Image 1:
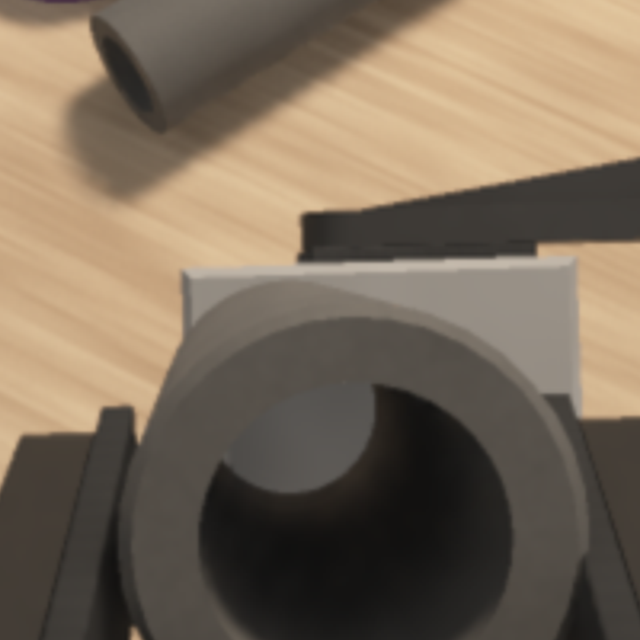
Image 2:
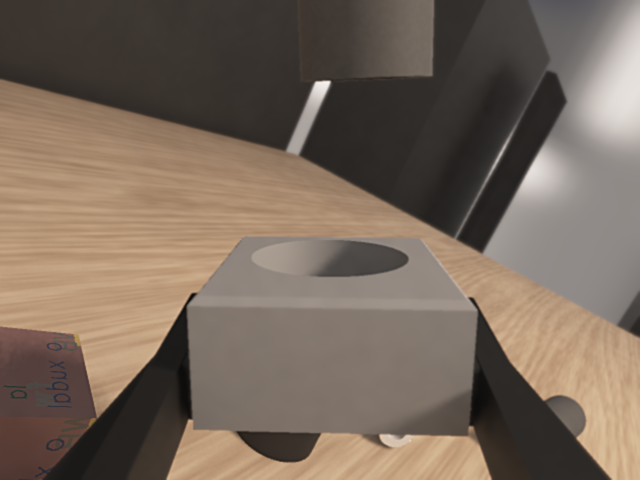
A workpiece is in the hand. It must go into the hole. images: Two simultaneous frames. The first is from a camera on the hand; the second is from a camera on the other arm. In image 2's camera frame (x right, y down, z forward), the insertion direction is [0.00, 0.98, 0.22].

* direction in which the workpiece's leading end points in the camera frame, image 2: [0.03, 0.96, 0.27]
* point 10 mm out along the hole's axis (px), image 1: (352, 453)
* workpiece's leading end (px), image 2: (365, 78)
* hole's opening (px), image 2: (329, 255)
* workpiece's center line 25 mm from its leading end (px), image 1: (305, 437)

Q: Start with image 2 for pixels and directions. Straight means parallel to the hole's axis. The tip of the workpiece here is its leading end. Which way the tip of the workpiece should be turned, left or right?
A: It should be turned to the left.

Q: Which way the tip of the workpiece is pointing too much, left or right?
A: It points too much to the right.
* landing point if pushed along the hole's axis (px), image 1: (293, 392)
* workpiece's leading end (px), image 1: (290, 407)
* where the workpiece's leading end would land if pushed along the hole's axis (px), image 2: (361, 248)

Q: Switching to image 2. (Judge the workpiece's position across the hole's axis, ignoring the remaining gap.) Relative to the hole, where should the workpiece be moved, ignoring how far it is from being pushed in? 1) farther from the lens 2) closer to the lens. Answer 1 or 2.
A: 2
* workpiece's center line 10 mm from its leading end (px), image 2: (365, 17)
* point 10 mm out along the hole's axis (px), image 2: (330, 200)
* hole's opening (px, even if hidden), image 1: (349, 446)
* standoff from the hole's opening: 30.7 mm

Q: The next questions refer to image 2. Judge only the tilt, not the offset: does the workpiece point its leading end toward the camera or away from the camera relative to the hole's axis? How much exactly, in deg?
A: 3 degrees away

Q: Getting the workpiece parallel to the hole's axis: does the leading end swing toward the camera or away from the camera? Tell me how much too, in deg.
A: 3 degrees toward
